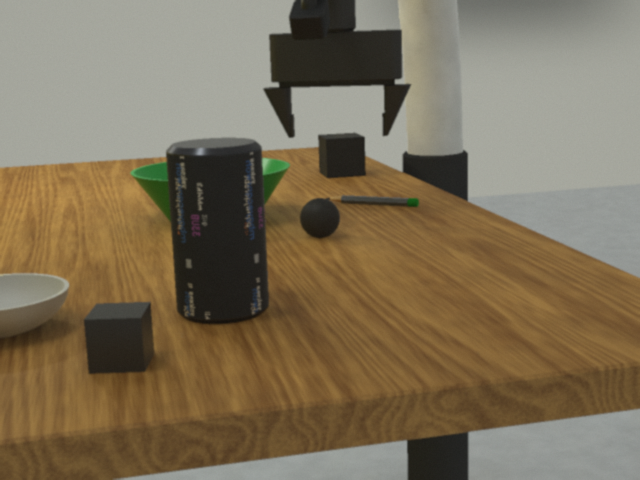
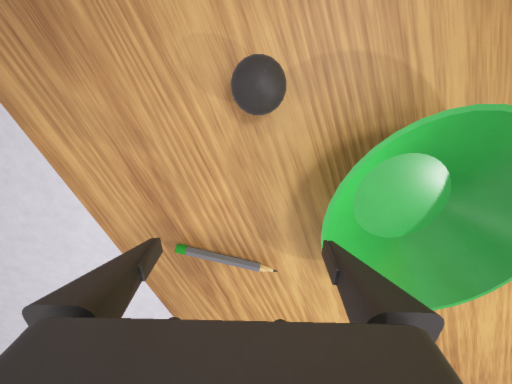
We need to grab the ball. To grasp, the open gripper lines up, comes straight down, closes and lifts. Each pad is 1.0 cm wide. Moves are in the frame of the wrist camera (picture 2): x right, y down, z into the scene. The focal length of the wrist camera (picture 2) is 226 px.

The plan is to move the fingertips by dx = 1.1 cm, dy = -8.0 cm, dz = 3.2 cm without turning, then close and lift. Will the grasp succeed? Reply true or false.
false
